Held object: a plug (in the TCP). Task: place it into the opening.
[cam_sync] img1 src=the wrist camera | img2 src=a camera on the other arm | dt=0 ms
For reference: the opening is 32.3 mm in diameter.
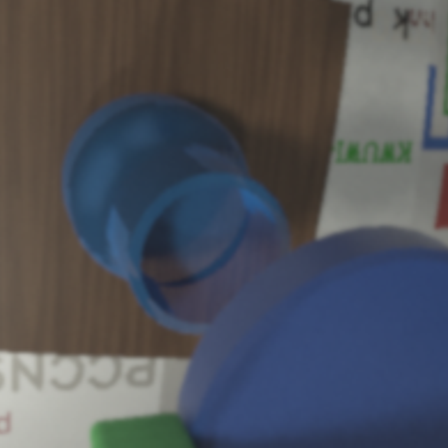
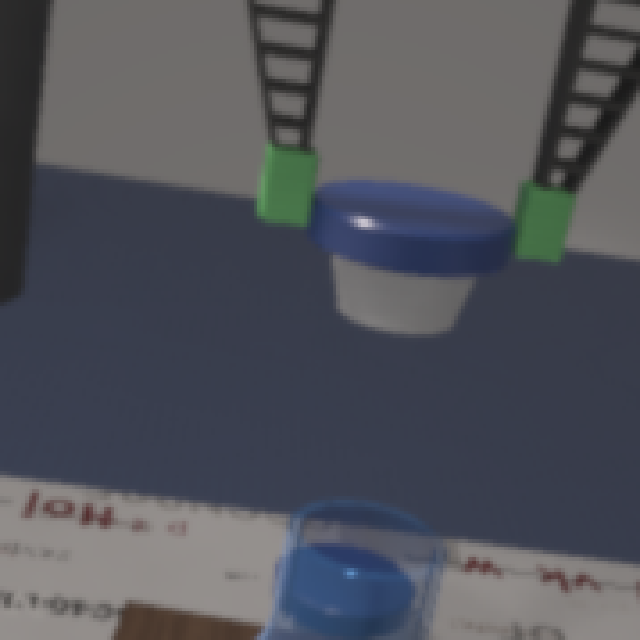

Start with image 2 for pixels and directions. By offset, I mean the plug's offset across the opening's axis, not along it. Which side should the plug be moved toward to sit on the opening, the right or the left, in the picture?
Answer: right

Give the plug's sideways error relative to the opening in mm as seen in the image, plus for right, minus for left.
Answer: -4 mm

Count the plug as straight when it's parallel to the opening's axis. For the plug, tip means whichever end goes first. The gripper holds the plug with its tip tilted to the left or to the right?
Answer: The tip is tilted to the right.

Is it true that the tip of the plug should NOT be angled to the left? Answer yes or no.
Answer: no

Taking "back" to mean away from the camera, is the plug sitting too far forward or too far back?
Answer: too far back

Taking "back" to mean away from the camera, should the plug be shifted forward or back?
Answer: forward

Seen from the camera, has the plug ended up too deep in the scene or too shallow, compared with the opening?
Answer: Too deep
